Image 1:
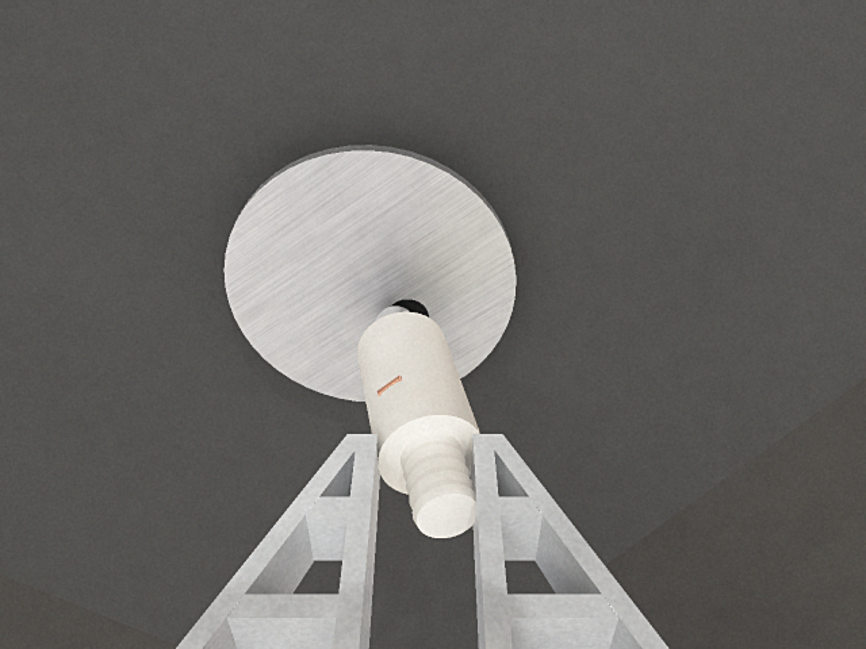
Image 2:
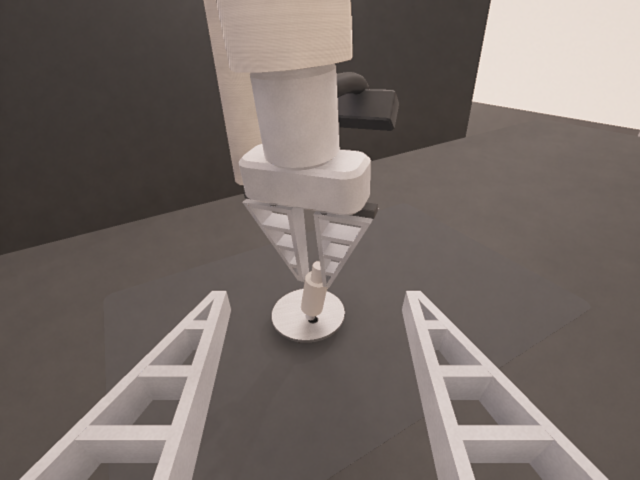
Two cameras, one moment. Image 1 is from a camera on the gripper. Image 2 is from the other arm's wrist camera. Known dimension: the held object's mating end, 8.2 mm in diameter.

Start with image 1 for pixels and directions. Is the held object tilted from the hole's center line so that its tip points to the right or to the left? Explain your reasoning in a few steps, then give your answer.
Tip at [394, 321]
50 mm back along its center line: [441, 492]
If it were straight, that would be at [379, 498]
The difference has a component of 61.0 px to the right
At about 6.42 px/mm, that's 61.0 / 6.42 = 9.5 mm
Its back end leans asin(9.5 / 50) = 11° that way, so its tip points to the left
So: Left

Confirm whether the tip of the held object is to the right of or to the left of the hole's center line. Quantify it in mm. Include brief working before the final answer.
Tip at [394, 321], hole at [407, 317]
Gap along the axis ≈ 2.3 mm
Pushed straight in, it lands at [394, 315]
Its miss has a component of 13.4 px to the left
Scale that way ≈ 4.67 px/mm
Offset = 13.4 / 4.67 = 2.9 mm
So: Left, 2.9 mm
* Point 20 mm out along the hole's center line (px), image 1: [404, 373]
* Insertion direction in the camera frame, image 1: [0.00, -0.55, 0.83]
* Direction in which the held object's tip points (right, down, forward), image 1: [-0.19, -0.54, 0.82]
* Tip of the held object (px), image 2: [310, 316]
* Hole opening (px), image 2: [313, 319]
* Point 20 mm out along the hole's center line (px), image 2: [312, 301]
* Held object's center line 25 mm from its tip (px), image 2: [314, 294]
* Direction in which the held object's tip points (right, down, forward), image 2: [-0.14, 0.80, 0.58]
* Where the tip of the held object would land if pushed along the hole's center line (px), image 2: [310, 318]
